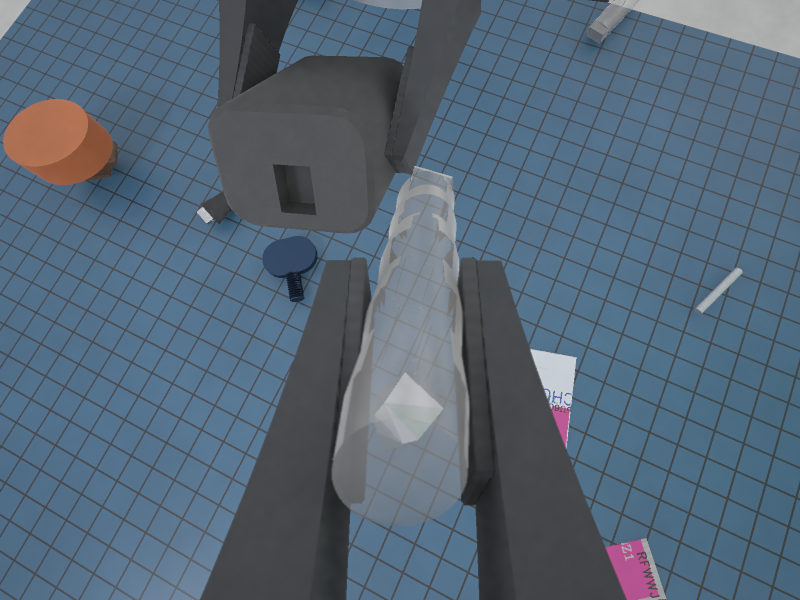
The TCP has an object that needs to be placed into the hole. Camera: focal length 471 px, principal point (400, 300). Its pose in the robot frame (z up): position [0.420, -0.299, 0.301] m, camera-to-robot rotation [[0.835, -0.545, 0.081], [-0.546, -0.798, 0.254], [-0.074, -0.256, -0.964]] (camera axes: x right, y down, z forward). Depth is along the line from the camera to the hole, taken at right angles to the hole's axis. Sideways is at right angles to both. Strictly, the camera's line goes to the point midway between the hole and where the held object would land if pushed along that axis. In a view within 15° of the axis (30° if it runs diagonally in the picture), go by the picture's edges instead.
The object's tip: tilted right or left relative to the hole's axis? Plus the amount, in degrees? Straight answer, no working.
Left, 1°
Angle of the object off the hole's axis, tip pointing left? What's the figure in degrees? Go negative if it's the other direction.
1
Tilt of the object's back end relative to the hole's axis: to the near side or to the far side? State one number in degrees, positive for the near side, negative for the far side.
10
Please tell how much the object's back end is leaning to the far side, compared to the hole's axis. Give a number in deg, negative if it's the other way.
-10
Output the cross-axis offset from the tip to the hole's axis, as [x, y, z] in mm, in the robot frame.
[-25.0, 20.7, -3.0]
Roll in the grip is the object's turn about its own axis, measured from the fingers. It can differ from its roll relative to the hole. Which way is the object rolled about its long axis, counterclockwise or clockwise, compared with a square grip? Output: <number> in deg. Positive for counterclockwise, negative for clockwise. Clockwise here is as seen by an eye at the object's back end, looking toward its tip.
-15
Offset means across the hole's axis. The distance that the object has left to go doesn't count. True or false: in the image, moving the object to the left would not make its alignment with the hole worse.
True
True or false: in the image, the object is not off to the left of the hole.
True
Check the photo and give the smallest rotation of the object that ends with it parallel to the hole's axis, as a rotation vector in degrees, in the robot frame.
[3, -8, -5]
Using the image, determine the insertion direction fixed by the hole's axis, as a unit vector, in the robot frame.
[0.55, 0.57, -0.61]
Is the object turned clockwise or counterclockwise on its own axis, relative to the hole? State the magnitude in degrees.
Clockwise, 15°
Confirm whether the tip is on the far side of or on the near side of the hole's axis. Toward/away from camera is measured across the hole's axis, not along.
Near side
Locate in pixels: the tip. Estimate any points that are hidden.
(426, 196)
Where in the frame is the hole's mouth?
(295, 190)
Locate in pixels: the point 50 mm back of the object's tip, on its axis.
(415, 307)
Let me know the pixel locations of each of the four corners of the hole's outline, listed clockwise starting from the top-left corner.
(272, 164), (309, 166), (316, 215), (281, 212)
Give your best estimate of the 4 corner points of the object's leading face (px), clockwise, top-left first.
(415, 166), (451, 177), (436, 223), (402, 214)
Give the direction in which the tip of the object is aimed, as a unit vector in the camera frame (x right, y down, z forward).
[0.08, -0.50, 0.86]
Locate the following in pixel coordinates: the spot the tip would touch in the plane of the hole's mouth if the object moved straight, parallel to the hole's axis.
(426, 193)
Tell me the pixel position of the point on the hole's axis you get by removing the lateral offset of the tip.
(293, 192)
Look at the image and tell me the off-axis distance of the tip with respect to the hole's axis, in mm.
33 mm
